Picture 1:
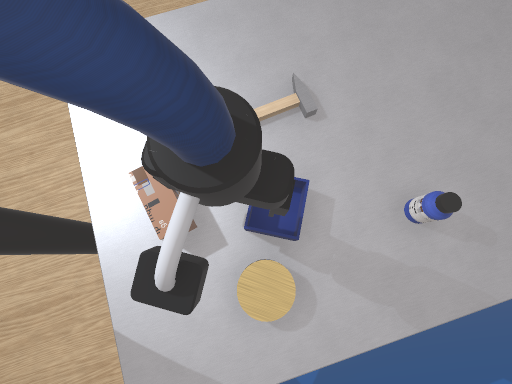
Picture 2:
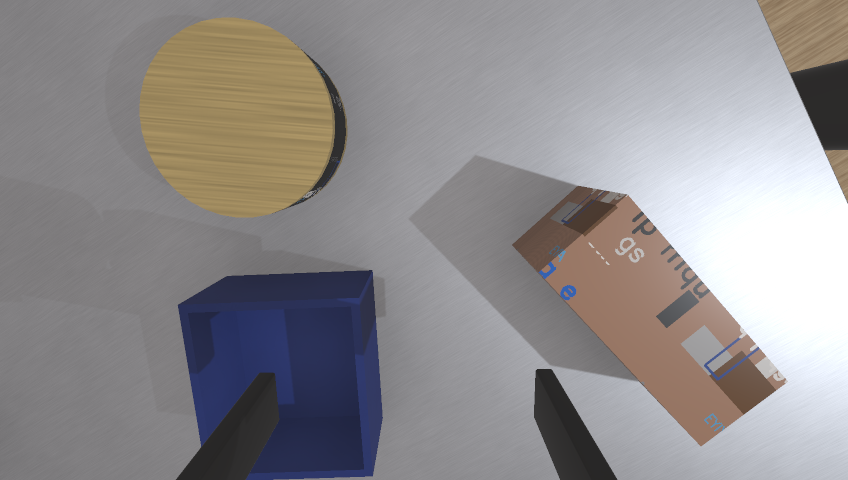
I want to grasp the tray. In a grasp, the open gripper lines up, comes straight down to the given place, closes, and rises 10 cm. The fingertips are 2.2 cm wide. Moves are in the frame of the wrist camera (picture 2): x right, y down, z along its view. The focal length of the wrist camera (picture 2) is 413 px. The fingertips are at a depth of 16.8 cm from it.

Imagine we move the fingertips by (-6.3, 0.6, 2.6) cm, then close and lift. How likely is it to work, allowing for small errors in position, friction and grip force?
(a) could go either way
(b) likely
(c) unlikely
a

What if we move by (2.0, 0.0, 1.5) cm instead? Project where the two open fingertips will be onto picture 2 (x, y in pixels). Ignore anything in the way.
(334, 382) and (569, 379)

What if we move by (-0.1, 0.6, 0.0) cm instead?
(275, 410) and (530, 407)

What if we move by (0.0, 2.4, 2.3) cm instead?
(296, 428) and (520, 425)

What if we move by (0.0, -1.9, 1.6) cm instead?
(291, 340) and (524, 337)

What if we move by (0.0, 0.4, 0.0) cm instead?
(278, 406) and (533, 402)

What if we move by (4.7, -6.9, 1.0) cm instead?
(395, 227) and (637, 223)

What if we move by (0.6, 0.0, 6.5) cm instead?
(329, 352) and (513, 349)

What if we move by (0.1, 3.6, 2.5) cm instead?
(299, 451) and (521, 448)
